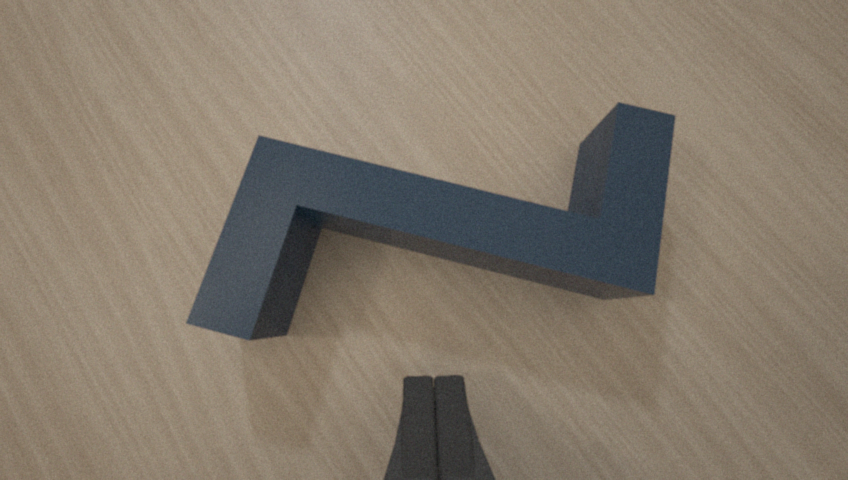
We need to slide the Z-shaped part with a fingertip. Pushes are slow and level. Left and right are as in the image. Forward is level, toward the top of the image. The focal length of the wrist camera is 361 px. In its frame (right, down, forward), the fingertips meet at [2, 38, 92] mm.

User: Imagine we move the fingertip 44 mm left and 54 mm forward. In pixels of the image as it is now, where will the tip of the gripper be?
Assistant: [275, 187]

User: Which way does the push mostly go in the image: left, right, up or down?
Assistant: up

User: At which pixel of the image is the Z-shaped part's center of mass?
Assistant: [445, 224]

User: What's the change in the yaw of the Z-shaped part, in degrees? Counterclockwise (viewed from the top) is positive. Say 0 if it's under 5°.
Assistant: -16
